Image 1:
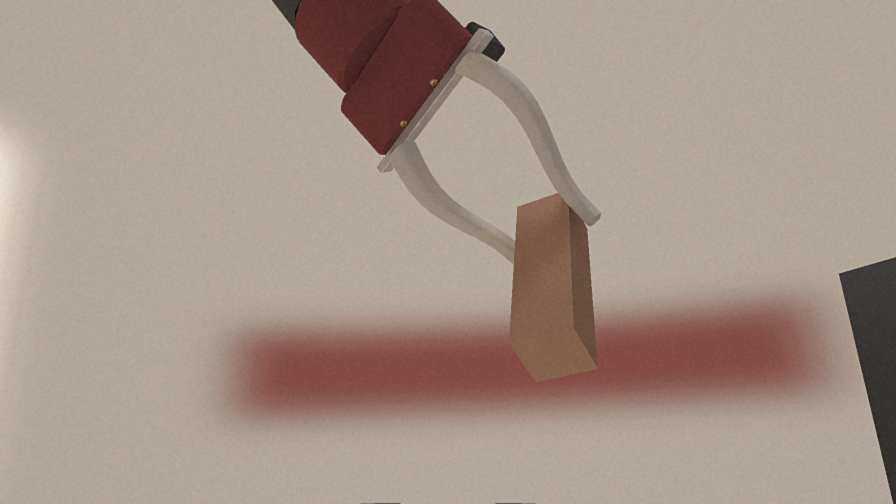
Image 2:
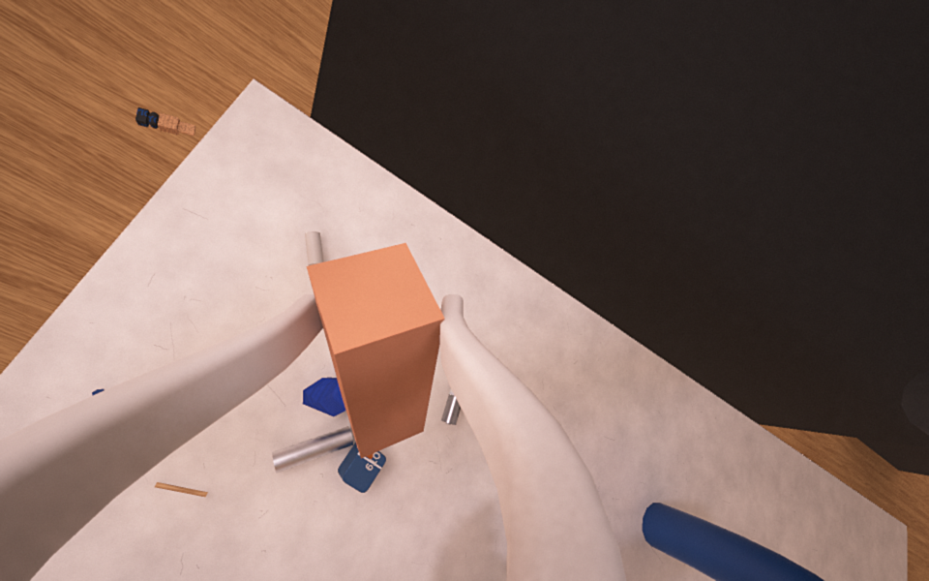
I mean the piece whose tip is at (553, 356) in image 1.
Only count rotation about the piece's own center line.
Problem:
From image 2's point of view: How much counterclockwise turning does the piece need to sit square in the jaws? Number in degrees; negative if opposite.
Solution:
-26
